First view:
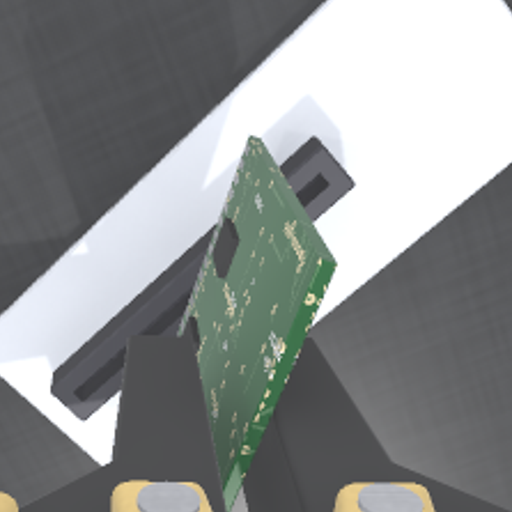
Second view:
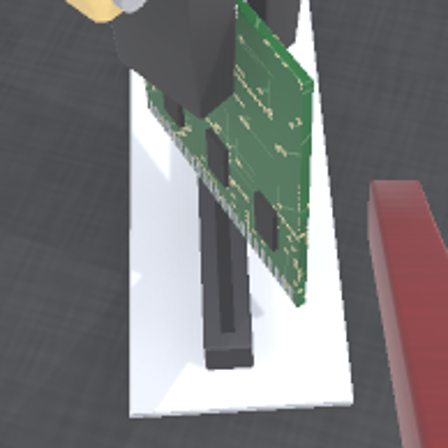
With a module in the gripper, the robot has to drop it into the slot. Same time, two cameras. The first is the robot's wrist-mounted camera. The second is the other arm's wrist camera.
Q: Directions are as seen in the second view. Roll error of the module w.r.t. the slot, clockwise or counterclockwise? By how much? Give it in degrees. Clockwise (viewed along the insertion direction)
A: 29° counterclockwise

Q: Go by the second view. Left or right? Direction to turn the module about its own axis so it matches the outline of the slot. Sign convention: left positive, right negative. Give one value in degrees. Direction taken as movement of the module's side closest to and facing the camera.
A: 29

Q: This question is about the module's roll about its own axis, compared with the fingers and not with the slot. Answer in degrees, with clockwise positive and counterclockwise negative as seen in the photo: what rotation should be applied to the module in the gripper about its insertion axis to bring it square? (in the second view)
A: -16°

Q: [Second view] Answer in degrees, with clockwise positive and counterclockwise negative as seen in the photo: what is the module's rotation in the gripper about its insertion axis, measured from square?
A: +16°

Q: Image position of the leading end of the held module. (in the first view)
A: (195, 298)

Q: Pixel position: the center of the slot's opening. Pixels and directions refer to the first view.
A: (193, 294)

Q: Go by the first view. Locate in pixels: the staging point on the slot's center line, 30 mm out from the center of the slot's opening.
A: (208, 382)

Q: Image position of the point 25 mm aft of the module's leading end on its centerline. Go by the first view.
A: (208, 369)

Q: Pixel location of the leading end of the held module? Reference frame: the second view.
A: (222, 201)

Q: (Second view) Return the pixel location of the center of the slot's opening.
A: (221, 205)

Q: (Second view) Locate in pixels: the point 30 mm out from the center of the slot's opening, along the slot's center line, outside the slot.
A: (213, 88)

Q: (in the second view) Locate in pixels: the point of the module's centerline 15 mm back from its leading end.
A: (219, 145)

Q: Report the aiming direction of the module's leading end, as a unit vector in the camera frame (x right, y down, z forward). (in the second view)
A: [0.00, 0.58, 0.82]

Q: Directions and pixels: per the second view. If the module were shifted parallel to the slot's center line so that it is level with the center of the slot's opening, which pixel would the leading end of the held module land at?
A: (222, 204)

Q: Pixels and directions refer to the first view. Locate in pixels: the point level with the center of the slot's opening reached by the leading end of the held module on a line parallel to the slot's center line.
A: (195, 295)
